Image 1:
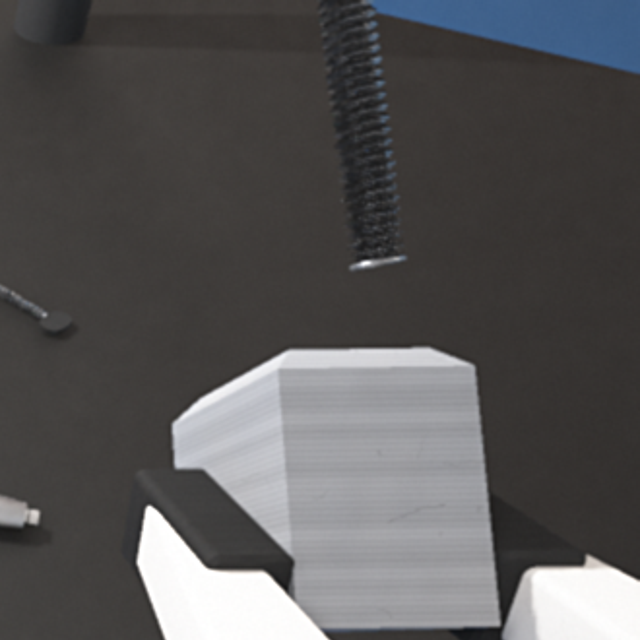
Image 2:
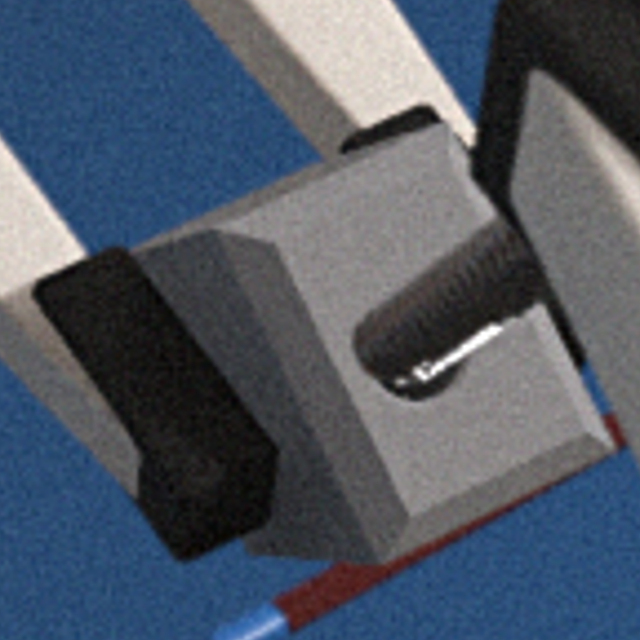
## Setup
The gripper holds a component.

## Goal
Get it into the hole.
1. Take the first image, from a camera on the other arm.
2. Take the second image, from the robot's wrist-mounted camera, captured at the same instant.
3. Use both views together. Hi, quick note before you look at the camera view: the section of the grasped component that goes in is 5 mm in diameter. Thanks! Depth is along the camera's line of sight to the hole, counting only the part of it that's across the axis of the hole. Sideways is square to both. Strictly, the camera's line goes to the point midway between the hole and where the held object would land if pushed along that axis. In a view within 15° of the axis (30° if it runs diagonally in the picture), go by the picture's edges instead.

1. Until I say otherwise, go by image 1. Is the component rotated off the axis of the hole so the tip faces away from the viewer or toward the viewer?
away

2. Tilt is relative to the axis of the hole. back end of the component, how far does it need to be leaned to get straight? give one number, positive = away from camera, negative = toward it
+15.4°

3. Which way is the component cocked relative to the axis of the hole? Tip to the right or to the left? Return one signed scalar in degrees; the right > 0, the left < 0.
2.0

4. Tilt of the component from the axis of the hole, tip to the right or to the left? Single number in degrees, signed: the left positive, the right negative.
-2.0

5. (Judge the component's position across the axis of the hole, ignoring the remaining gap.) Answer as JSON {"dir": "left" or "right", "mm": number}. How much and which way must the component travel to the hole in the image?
{"dir": "left", "mm": 6.1}

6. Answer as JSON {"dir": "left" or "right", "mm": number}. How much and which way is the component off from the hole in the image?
{"dir": "right", "mm": 6.1}
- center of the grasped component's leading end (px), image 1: [377, 266]
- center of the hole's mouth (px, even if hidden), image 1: [315, 376]
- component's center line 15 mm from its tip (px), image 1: [359, 113]
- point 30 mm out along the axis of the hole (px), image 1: [293, 94]
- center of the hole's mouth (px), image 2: [415, 352]
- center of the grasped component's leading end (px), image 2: [390, 348]
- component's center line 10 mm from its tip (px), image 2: [471, 291]
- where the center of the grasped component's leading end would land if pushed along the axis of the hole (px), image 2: [319, 358]
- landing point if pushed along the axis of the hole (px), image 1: [387, 370]

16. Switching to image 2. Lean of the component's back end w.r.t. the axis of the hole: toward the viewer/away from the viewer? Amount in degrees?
5.5° away

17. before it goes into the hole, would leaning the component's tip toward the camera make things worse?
yes
